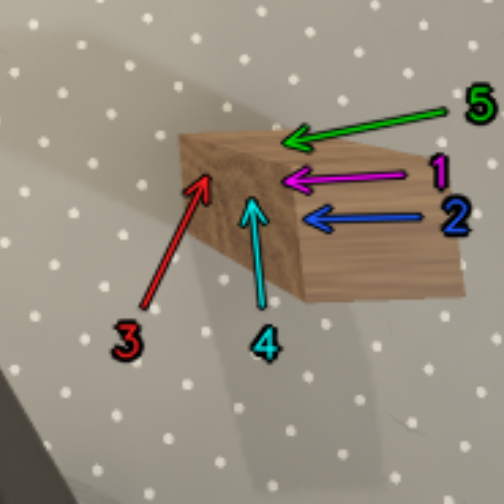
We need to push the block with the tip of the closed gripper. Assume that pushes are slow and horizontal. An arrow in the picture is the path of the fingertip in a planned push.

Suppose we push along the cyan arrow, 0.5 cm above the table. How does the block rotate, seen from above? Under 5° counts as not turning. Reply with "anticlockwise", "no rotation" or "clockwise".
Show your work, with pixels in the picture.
The push goes from (262, 306) to (251, 201).
In the picture, it goes mostly up.
The center of mass is at (298, 202). Projected to the push's height, it's at (249, 184).
The push's line passes through the center of mass.
Pushing up, through the center of mass, slides it with almost no turn.
Answer: no rotation
